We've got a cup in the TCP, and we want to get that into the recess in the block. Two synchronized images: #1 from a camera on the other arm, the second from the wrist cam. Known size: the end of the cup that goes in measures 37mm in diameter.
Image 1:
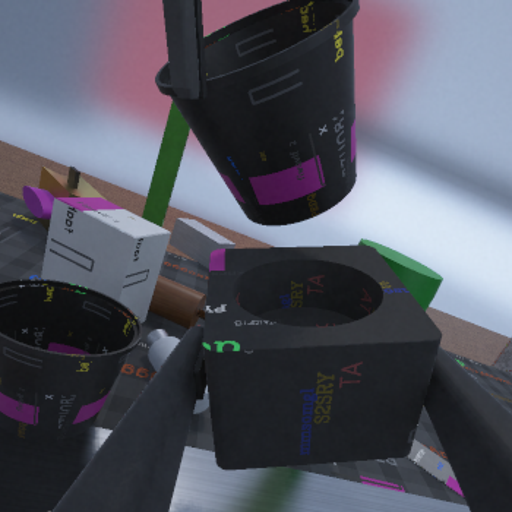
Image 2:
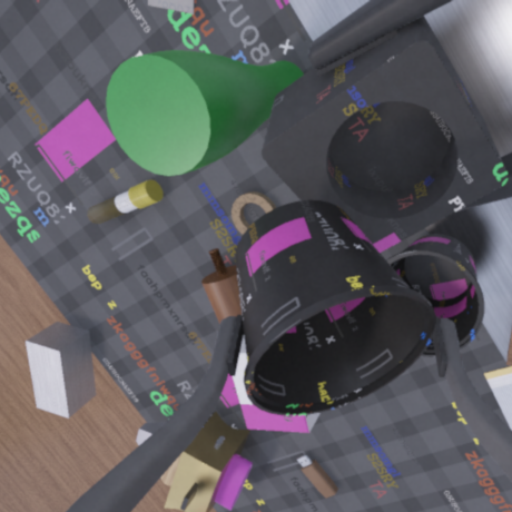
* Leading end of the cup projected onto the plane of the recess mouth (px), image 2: (300, 214)
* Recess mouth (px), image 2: (392, 164)
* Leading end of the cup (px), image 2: (296, 247)
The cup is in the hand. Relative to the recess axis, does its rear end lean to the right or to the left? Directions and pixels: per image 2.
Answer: Right
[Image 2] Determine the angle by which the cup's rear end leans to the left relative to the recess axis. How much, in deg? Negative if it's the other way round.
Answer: -21
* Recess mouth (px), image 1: (307, 288)
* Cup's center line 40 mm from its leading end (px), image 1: (254, 44)
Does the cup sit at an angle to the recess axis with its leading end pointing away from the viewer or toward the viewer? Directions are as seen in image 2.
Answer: Toward
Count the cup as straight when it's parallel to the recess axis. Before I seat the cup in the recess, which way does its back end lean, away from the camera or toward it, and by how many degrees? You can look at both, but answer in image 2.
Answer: Away from the camera, by 10 degrees.
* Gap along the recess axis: 17 mm
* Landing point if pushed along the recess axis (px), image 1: (296, 242)
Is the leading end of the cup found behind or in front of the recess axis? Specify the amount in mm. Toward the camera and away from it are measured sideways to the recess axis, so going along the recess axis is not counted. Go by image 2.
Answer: Behind, 19 mm
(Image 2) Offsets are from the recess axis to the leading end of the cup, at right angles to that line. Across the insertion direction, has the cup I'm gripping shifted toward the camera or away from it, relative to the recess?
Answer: It has shifted away from the camera.
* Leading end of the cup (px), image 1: (298, 190)
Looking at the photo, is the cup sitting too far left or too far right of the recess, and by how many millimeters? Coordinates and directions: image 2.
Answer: Too far left, 29 mm
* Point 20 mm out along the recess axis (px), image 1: (311, 213)
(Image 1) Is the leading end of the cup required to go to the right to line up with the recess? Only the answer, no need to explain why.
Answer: Yes
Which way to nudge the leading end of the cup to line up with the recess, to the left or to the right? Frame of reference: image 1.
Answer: Right
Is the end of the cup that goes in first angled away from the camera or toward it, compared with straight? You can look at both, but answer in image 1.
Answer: away
